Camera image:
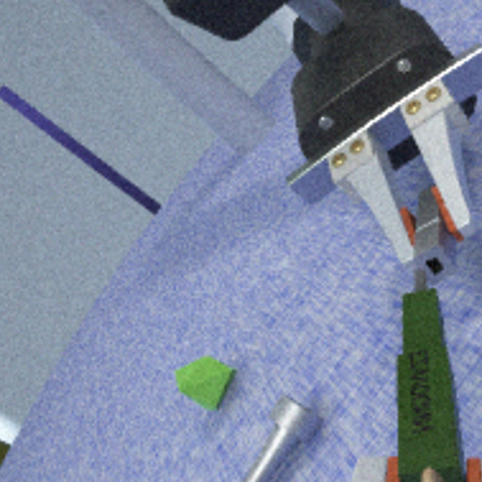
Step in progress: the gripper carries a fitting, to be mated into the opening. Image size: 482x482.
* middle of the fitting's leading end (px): [420, 275]
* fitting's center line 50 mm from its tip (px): [430, 419]
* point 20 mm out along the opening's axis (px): [434, 308]
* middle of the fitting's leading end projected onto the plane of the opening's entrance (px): [421, 261]
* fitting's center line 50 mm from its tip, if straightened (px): [411, 419]

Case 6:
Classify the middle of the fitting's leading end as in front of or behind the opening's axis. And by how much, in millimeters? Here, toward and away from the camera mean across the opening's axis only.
in front, 1.0 mm

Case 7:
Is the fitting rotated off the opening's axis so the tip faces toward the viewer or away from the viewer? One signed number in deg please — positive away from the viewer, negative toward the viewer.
0

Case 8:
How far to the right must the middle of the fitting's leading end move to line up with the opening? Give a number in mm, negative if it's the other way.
3.5

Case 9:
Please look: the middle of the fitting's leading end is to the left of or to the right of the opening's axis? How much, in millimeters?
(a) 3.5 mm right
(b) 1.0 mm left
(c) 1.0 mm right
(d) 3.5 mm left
d

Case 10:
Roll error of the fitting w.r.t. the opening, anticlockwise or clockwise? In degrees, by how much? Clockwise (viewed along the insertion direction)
Unclear from this view: somewhere between 39° clockwise and 1° anticlockwise. A closer look or another angle would help.

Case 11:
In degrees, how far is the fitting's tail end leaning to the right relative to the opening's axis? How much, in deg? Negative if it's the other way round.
4
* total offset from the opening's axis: 3.6 mm
